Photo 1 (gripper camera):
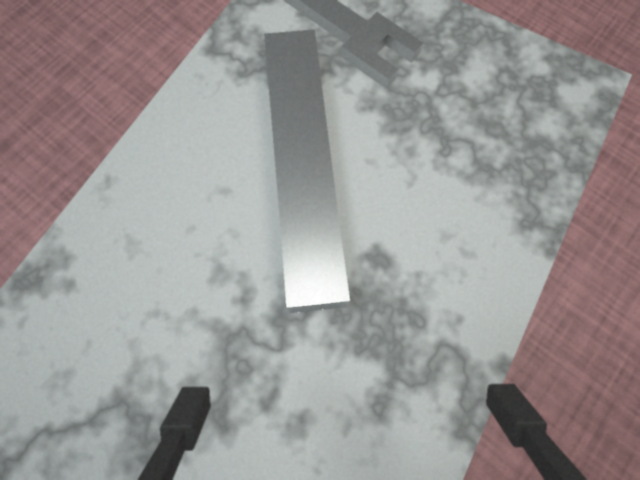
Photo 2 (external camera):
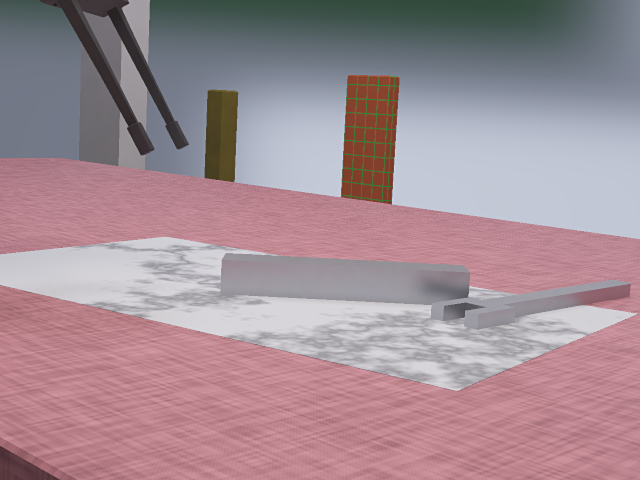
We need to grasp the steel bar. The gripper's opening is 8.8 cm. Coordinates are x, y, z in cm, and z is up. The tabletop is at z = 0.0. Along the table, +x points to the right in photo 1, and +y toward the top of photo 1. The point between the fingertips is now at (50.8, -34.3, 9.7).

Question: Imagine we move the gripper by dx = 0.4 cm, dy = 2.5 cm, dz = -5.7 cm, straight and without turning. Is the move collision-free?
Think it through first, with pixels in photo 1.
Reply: Path of the gripper's tip: (348, 395) to (347, 331)
Height above the table: 9.7 cm to 4.0 cm
Nothing is in the way.
Answer: Yes

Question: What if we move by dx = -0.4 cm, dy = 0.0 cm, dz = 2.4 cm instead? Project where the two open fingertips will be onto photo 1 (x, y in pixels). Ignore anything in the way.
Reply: (172, 402) and (503, 398)

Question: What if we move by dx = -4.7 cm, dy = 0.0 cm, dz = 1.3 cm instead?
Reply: (37, 399) and (342, 396)

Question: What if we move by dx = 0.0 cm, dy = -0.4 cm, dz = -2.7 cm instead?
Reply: (226, 405) and (460, 403)

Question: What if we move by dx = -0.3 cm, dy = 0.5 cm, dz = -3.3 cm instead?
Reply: (223, 380) and (445, 378)
